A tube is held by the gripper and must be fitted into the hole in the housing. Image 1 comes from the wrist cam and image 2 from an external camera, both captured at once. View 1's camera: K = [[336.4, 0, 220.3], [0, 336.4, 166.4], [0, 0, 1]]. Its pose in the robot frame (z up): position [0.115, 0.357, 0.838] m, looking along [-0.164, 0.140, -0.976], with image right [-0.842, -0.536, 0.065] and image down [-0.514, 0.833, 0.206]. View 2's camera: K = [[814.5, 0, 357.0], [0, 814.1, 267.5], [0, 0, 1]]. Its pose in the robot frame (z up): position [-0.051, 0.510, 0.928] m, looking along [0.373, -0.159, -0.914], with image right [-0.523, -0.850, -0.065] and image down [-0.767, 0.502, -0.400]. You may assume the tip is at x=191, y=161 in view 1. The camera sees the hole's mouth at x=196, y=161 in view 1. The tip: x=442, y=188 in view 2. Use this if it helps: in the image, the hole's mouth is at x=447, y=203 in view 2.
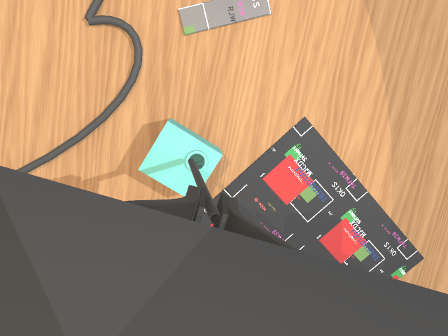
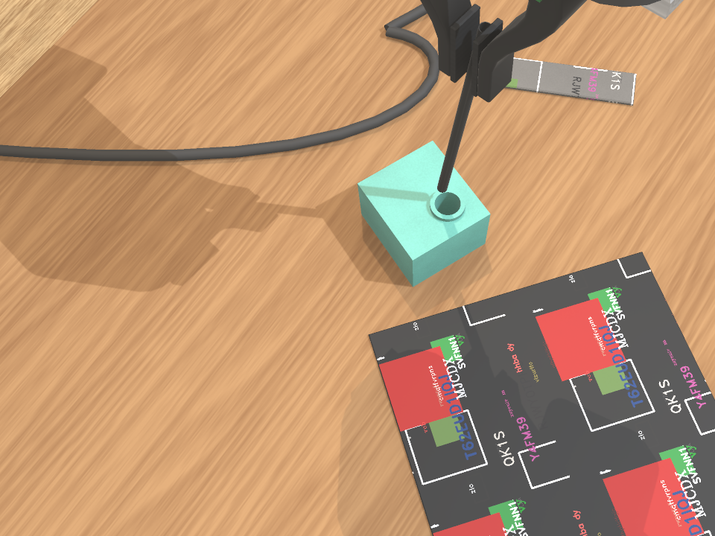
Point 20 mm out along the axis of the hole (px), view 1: x=196, y=167
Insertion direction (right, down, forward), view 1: [-0.06, -0.21, 0.98]
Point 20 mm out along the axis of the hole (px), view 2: x=449, y=182
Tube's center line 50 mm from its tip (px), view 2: x=457, y=131
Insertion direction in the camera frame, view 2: [0.07, 0.40, 0.91]
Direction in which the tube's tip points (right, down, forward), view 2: [-0.02, 0.36, 0.93]
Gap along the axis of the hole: 8.7 mm
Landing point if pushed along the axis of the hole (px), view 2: x=441, y=197
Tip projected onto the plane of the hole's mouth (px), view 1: x=191, y=159
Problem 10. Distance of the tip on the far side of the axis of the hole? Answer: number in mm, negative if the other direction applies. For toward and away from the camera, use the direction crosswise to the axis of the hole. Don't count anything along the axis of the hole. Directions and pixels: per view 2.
3.2
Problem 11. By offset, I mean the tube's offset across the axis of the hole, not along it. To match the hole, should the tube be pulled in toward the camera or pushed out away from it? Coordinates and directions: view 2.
Pulled in
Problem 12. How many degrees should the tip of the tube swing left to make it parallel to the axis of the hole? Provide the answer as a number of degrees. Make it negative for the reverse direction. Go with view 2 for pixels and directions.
-5
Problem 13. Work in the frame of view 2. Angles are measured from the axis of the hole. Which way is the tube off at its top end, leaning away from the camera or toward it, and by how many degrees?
Toward the camera, 2°
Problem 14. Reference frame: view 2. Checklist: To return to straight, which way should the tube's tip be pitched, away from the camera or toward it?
The tip should be pitched 2° toward the camera.
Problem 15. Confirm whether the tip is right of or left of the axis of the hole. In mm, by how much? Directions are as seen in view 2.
Left, 3.0 mm
